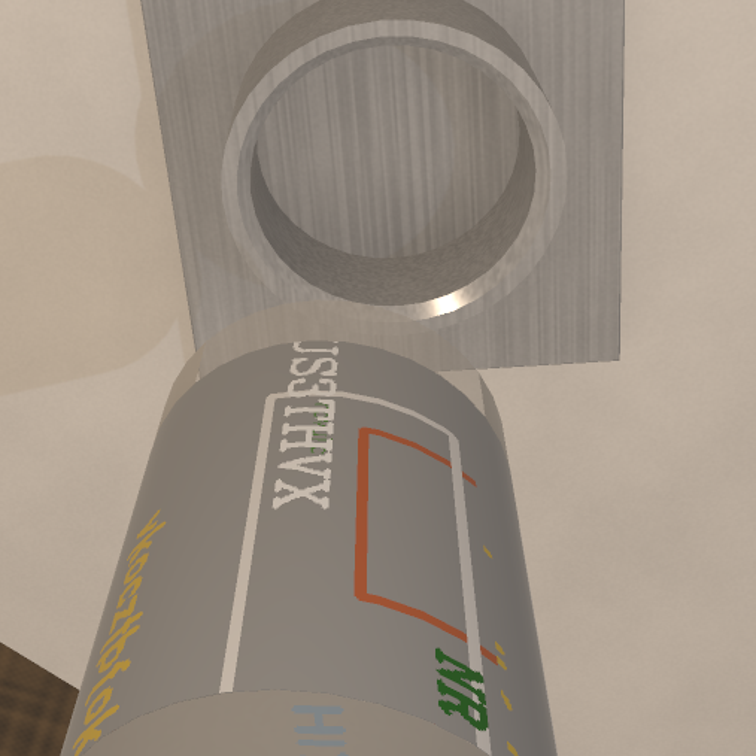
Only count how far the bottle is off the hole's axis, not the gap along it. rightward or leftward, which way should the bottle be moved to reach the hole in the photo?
rightward
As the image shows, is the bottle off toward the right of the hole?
No
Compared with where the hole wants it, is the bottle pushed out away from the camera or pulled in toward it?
Pushed out
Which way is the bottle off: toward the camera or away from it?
Away from the camera, 16 mm.
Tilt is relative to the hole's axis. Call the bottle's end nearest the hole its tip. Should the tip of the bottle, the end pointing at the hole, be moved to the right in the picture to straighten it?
No
